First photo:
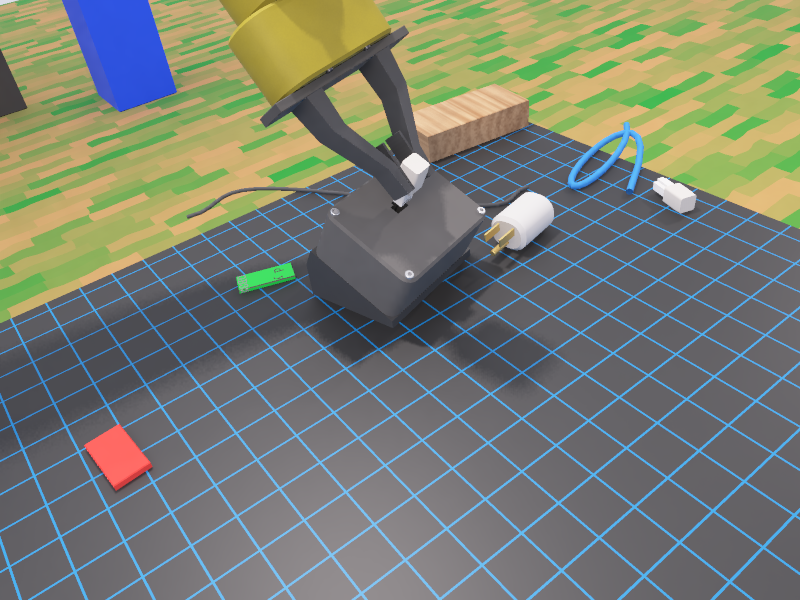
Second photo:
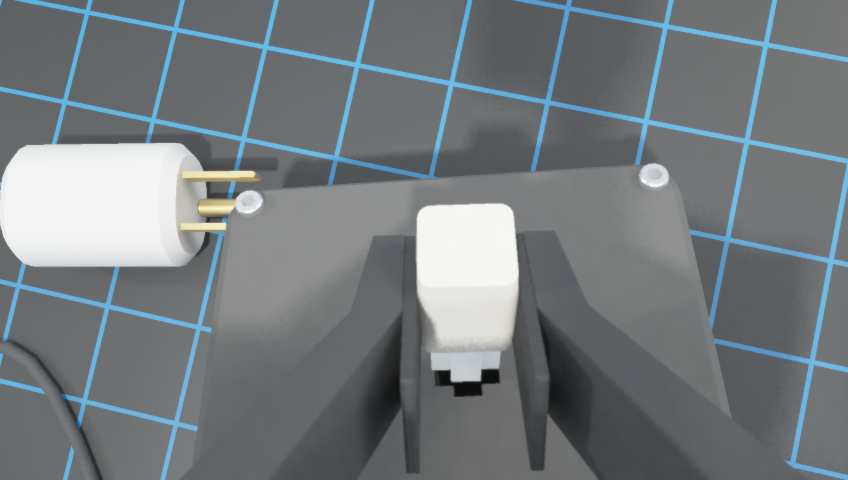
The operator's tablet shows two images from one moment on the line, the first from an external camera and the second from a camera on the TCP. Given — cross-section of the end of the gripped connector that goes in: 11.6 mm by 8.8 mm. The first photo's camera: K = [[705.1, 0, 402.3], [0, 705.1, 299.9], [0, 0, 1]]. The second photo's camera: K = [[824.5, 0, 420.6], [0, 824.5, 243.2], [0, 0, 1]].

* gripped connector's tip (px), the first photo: [402, 199]
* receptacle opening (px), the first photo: [399, 206]
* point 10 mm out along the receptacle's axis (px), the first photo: [403, 196]
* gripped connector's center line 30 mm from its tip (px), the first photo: [413, 169]
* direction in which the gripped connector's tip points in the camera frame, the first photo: [-0.24, 0.51, 0.83]
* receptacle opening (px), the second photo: [466, 367]
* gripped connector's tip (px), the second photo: [464, 352]
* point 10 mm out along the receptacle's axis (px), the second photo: [463, 343]
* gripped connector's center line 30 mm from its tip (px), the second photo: [466, 266]
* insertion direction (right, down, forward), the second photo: [0.10, 0.54, 0.84]
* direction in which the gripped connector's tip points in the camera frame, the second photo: [0.04, 0.53, 0.85]
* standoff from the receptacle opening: 6.6 mm
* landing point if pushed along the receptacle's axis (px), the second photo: [466, 367]
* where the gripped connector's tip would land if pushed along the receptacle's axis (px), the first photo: [399, 206]
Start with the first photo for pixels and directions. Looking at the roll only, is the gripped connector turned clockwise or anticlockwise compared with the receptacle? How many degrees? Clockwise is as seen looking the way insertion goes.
0°
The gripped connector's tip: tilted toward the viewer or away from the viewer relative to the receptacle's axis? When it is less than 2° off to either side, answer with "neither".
away
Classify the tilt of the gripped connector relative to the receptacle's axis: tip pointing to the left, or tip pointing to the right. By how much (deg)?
right, 2°
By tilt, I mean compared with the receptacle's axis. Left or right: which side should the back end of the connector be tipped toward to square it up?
Right
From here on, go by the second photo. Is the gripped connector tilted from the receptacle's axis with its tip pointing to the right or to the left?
left
